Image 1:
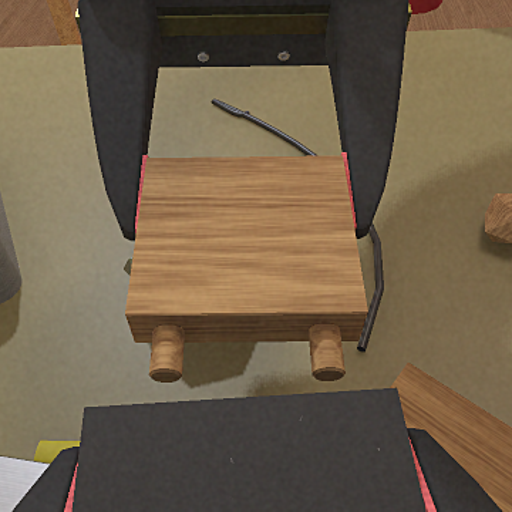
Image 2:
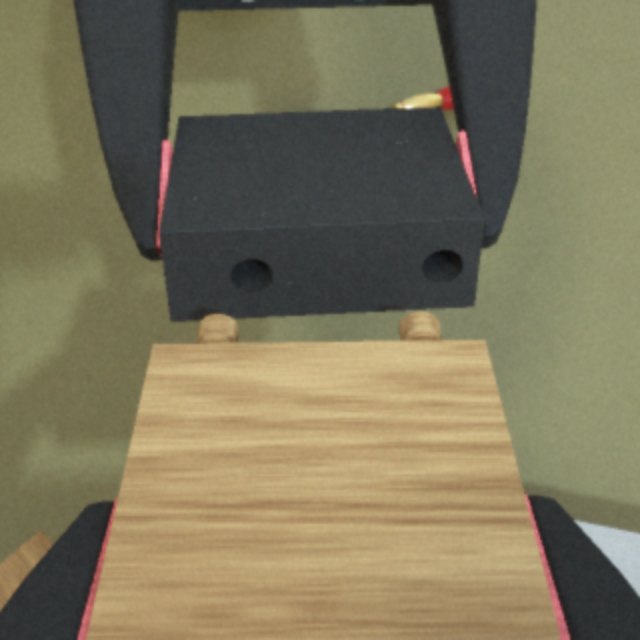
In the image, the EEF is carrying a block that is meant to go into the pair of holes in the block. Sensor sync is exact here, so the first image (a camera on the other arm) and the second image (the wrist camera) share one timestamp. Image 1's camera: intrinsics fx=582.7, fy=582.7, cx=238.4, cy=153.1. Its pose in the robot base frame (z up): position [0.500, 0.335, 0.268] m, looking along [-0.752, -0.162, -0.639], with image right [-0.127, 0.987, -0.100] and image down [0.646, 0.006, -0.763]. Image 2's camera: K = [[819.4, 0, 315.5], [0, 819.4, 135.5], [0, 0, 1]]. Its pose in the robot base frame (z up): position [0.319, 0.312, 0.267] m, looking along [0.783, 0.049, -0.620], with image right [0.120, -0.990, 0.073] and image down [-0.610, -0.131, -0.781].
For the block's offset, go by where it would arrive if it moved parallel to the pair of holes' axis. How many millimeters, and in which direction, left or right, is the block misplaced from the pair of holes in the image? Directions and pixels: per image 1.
6.9 mm, right
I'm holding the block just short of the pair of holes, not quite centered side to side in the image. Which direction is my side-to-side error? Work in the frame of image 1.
Rightward.
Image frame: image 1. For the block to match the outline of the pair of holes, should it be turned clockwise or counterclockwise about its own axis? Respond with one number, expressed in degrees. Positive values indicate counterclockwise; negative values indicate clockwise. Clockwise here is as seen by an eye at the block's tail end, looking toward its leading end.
0
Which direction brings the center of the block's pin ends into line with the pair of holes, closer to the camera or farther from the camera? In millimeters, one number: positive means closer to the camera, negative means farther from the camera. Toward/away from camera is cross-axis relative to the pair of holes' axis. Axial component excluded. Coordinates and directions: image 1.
4.8
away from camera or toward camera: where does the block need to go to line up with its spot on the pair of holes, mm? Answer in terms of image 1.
toward camera, 4.8 mm
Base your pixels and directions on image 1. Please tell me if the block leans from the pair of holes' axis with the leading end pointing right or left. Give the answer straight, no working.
Left
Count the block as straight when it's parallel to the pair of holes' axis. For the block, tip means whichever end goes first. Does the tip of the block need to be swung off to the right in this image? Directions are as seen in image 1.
Yes.
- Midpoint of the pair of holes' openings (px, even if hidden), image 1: [220, 418]
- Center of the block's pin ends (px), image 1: [247, 376]
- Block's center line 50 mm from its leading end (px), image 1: [245, 213]
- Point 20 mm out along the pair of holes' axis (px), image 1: [217, 335]
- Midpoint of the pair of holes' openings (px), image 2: [347, 271]
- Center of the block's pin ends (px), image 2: [318, 325]
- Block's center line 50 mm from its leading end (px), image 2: [321, 559]
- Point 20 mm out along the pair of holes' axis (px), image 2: [357, 338]
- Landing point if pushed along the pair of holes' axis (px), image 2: [315, 290]
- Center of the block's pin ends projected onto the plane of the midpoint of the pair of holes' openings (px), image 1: [250, 423]
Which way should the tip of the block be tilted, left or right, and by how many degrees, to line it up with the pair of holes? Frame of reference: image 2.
Left, 3 degrees
